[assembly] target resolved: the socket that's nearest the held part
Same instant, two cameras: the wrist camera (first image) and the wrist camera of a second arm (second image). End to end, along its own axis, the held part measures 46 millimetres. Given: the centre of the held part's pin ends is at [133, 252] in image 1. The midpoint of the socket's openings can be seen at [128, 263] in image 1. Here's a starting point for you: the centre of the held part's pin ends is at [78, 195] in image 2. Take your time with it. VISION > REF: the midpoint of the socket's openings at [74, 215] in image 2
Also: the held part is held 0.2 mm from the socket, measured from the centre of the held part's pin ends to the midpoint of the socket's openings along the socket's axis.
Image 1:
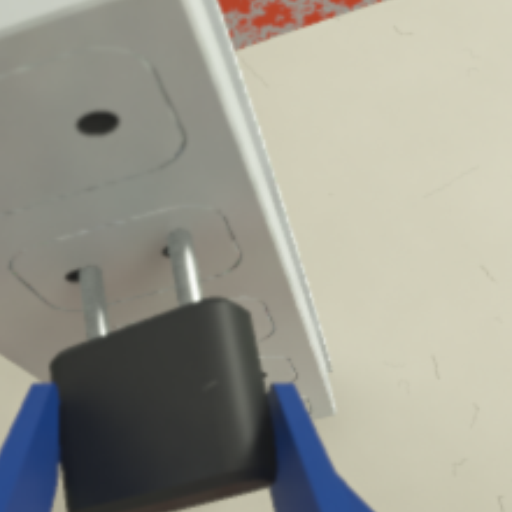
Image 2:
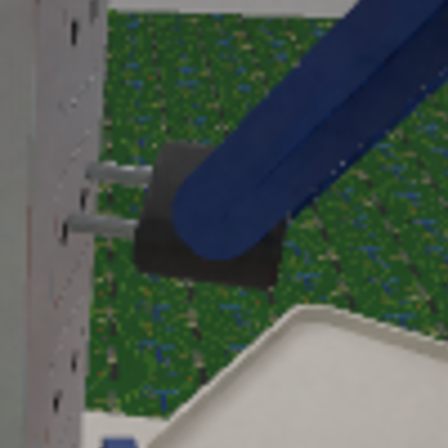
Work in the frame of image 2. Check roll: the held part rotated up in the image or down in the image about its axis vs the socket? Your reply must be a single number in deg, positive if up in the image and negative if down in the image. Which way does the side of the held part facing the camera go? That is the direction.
-14.7

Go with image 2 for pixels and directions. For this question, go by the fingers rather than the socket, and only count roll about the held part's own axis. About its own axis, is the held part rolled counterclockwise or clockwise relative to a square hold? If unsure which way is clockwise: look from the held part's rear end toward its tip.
Counterclockwise

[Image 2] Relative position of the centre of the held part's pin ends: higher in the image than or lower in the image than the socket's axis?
Higher

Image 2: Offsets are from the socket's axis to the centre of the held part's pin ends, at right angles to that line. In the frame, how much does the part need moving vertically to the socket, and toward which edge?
4.5 mm, toward the bottom edge
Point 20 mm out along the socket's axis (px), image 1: [144, 364]
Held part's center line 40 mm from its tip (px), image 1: [167, 470]
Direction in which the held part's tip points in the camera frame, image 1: [-0.15, -0.91, 0.39]
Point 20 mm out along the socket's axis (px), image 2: [163, 227]
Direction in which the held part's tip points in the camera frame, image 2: [-0.96, -0.15, 0.23]
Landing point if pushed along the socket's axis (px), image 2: [77, 195]
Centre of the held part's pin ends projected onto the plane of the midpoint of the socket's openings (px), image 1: [133, 251]
